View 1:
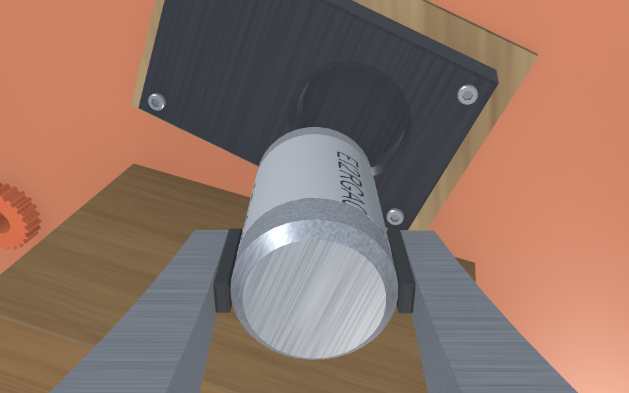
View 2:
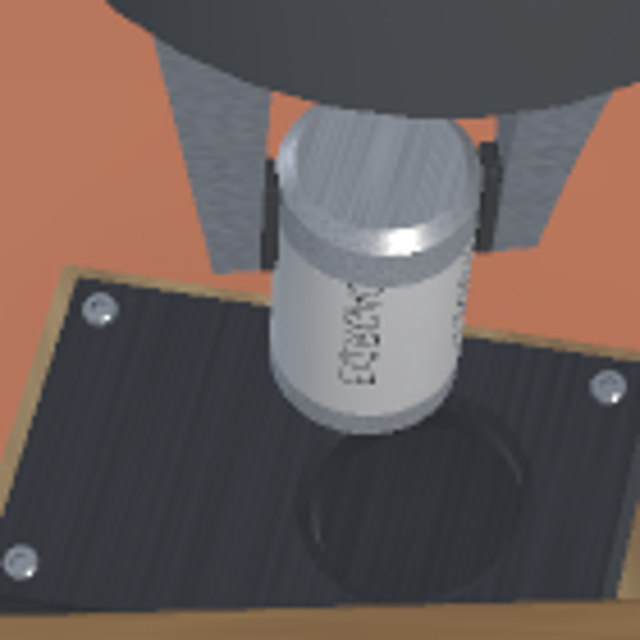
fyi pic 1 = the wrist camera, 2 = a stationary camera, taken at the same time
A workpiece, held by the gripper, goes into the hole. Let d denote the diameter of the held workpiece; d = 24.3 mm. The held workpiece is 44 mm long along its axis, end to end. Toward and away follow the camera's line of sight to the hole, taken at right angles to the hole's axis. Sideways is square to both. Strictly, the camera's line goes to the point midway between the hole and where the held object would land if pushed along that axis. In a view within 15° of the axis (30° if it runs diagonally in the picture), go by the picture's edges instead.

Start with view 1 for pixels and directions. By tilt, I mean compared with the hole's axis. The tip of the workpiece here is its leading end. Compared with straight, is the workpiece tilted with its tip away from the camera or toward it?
It's tilted with its tip away from the camera.

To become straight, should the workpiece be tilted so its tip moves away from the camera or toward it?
It should be tilted so its tip moves toward the camera.

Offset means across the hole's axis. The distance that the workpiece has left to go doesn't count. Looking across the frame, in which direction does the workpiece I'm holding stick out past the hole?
To the left.

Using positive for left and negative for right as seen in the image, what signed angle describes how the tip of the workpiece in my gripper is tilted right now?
10°

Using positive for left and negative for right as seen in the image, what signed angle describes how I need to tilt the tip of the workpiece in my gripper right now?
-10°

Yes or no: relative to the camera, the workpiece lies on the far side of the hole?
No

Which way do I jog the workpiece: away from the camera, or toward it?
away

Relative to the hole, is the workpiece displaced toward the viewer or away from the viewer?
Toward the viewer
